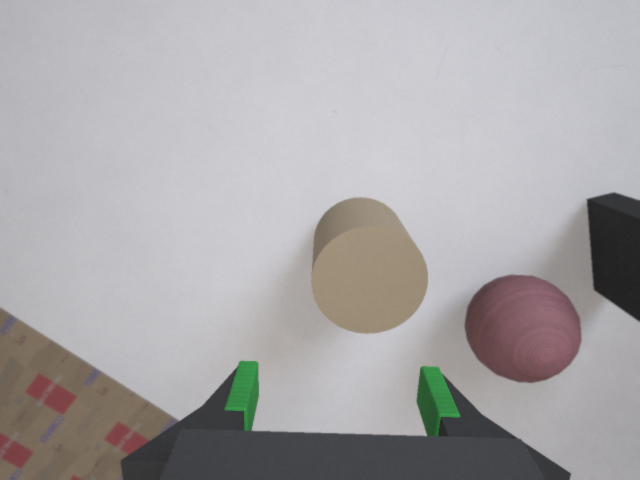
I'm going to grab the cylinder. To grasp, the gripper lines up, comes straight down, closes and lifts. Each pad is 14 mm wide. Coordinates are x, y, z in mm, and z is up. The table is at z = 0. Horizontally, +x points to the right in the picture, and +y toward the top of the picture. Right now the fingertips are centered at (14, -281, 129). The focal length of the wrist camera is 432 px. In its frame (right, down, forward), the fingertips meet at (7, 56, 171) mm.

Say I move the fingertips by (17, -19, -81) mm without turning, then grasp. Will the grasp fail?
Yes.

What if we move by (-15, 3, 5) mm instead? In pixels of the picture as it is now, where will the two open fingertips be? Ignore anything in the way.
(217, 381) and (381, 386)

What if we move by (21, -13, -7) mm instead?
(312, 396) and (462, 401)
